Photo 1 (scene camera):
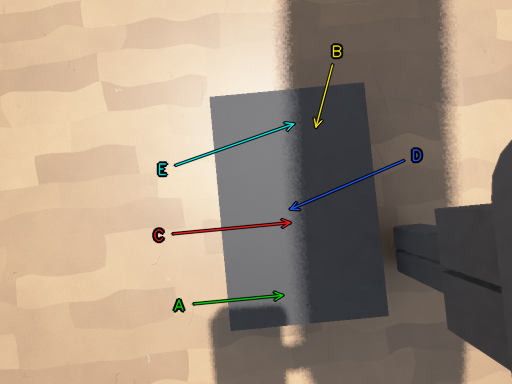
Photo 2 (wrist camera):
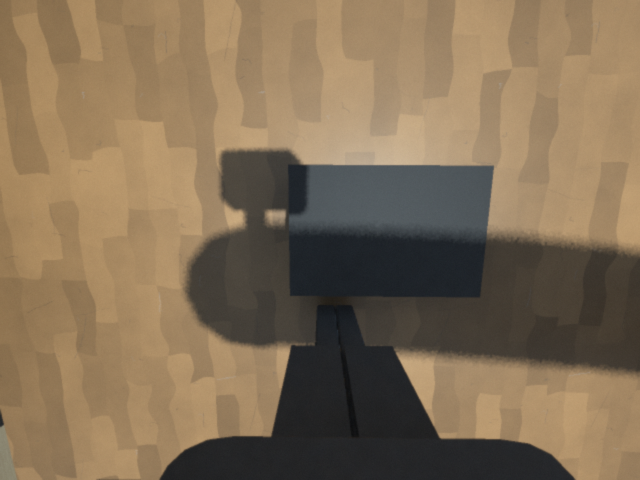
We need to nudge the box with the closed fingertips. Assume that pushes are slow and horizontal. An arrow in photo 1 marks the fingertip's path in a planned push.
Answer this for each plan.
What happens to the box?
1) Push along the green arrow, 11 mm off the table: It slides, and turns counterclockwise by about 25° (seen from above).
